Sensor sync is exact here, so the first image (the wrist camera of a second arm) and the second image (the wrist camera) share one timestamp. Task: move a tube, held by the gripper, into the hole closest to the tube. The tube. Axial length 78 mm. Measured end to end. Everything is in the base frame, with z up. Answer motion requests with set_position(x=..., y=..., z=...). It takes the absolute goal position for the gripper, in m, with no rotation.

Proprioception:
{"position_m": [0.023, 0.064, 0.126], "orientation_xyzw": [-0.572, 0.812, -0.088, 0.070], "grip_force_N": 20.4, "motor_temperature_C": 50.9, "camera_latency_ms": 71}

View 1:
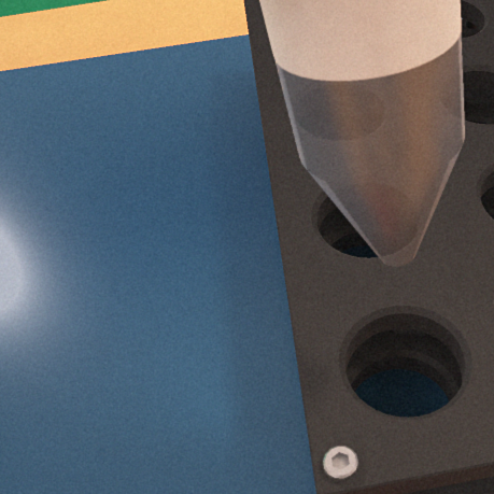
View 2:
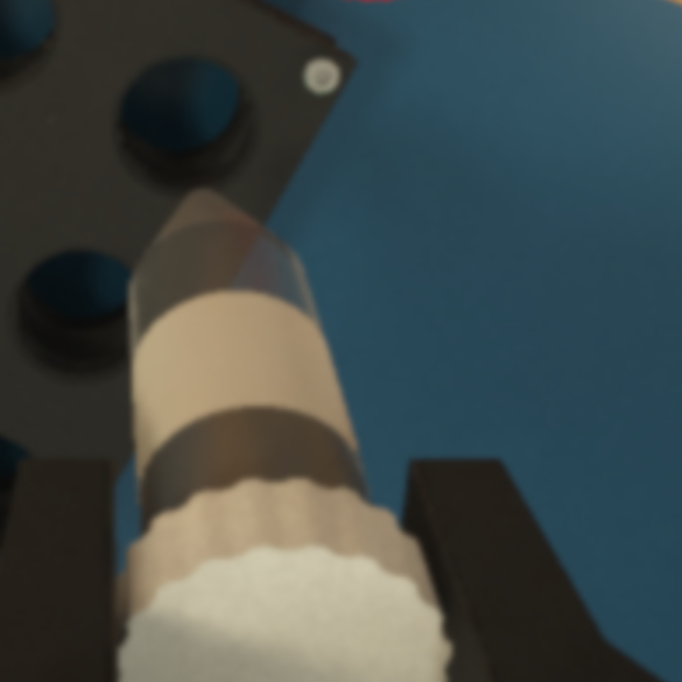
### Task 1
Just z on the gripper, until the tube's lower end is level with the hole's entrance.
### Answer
set_position(x=0.023, y=0.064, z=0.095)
